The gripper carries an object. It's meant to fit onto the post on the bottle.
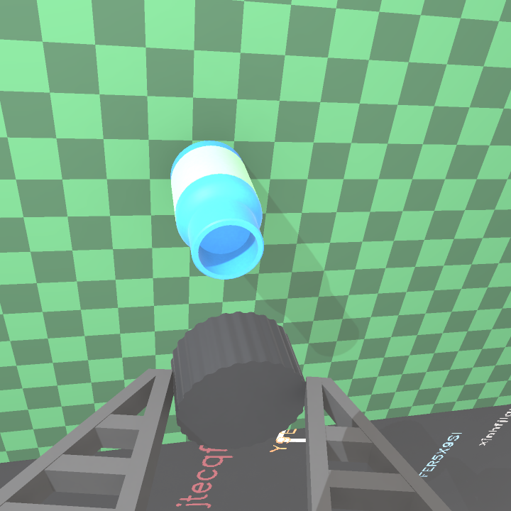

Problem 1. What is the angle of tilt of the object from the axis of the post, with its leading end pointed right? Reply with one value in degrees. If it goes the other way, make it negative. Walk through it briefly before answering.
Leading end at (231, 357)
10 mm back along its center line: (241, 398)
If it were straight, that would be at (240, 398)
The difference has a component of 1.0 px right
At about 5.69 px/mm, that's 1.0 / 5.69 = 0.2 mm
Its tail end leans asin(0.2 / 10) = 1° that way, so its leading end points left
Answer: -1
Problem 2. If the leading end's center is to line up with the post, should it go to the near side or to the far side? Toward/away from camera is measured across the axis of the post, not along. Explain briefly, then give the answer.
Leading end at (231, 357), post at (228, 251)
Gap along the axis ≈ 28.4 mm
Pushed straight on, it lands at (213, 270)
Its miss has a component of 15.4 px to the far side
Scale that way ≈ 3.4 px/mm
Offset = 15.4 / 3.4 = 4.5 mm
Answer: near side
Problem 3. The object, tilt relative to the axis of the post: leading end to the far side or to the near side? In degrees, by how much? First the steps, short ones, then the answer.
If it were straight, the object would be seen about 47° from end-on
It's seen about 48° from end-on
Its tail end leans 48 - 47 = 1° to the far side, so its leading end points to the near side
Answer: 1° to the near side
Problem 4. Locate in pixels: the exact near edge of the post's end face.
(221, 220)
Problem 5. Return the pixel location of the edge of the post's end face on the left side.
(192, 259)
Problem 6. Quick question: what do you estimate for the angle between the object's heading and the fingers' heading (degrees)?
15
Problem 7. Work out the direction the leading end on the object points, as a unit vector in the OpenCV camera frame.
[-0.21, -0.56, 0.80]
